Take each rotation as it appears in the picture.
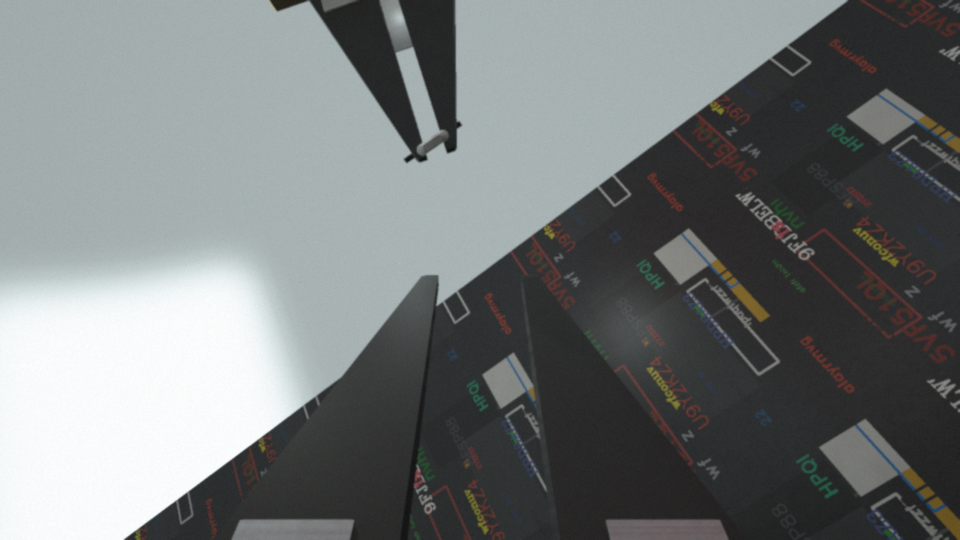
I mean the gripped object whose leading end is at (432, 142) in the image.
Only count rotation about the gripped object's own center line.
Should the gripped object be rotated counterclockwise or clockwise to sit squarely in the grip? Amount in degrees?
16 deg clockwise
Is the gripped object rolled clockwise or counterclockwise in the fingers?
Counterclockwise
